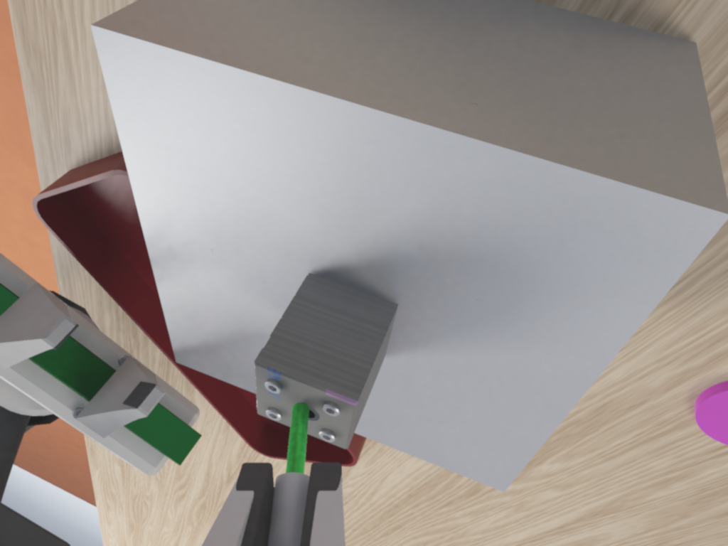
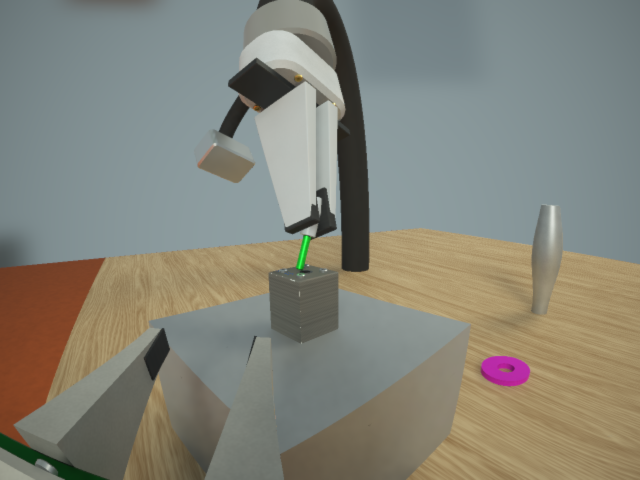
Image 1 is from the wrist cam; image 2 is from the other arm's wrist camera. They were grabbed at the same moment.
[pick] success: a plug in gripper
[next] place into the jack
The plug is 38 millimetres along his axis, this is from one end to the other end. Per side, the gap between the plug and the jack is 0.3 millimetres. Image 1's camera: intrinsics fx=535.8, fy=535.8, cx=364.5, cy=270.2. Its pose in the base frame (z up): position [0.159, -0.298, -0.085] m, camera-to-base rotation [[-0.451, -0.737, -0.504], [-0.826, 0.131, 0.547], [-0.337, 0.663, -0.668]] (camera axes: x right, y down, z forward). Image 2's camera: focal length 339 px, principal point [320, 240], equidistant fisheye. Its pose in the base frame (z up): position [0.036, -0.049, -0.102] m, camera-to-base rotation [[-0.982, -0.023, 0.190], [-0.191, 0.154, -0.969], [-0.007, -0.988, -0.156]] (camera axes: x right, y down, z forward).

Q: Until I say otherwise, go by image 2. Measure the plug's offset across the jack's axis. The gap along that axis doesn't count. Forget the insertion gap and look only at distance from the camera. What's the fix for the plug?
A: Move it toward the camera.
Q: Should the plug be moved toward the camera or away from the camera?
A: toward the camera
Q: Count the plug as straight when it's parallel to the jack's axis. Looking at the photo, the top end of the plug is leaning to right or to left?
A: right
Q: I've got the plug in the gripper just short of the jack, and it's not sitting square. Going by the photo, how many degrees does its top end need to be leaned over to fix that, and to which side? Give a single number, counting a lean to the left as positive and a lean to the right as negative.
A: 14.4°
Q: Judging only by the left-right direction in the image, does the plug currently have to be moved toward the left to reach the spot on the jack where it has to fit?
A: No
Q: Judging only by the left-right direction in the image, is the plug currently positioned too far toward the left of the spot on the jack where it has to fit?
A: Yes
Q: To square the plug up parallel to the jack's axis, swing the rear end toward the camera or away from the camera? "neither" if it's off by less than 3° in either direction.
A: toward
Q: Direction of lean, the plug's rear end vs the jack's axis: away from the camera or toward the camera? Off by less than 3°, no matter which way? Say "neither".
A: away
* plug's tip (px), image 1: [301, 405]
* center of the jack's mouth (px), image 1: [306, 412]
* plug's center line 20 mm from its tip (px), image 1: [293, 489]
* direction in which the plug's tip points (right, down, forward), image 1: [0.00, -0.72, 0.69]
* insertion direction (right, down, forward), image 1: [0.34, -0.66, 0.67]
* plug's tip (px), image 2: [299, 269]
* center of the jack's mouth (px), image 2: [306, 271]
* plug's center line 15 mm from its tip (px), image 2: [306, 241]
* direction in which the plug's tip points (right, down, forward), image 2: [-0.23, 0.97, -0.09]
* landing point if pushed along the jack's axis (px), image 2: [299, 271]
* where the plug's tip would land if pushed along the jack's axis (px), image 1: [302, 403]
